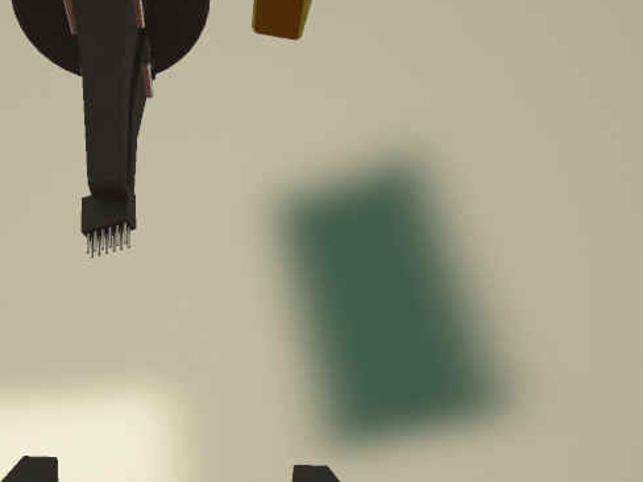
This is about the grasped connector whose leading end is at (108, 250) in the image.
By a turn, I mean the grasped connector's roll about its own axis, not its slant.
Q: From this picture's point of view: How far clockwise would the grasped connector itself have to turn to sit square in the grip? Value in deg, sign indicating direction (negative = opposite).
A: 18
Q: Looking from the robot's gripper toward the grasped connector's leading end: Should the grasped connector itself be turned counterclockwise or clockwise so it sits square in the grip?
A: Counterclockwise
